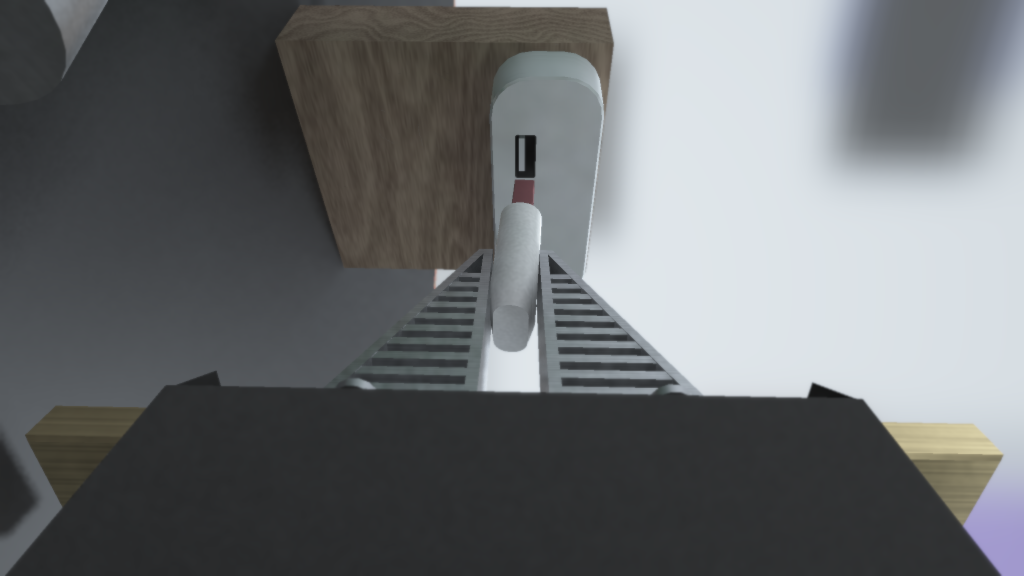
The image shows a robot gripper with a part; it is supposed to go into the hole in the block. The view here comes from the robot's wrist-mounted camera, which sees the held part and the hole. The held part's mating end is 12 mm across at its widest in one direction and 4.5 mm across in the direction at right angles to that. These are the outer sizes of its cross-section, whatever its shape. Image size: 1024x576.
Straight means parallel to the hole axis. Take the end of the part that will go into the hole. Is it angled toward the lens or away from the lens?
Away from the lens
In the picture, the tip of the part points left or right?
right
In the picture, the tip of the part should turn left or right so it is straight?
left
